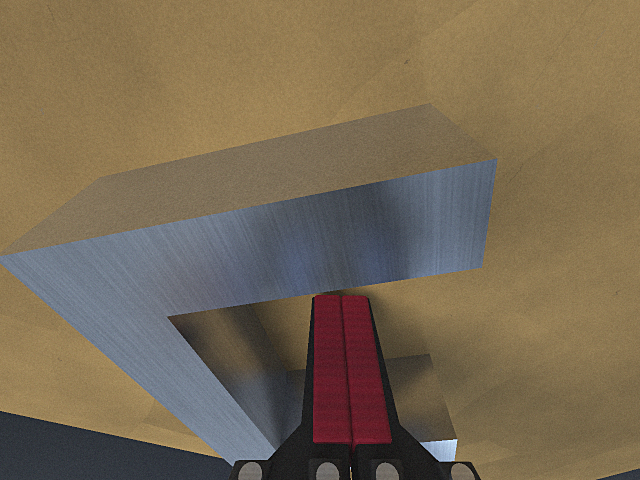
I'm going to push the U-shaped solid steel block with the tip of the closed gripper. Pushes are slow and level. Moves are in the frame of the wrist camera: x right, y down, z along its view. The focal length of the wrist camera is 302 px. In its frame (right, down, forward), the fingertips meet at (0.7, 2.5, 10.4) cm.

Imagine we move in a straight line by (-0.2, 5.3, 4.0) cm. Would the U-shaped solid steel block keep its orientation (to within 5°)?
No.

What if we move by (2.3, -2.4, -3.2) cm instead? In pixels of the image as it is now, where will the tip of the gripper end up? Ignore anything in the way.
(444, 240)

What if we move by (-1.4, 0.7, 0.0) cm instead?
(299, 331)
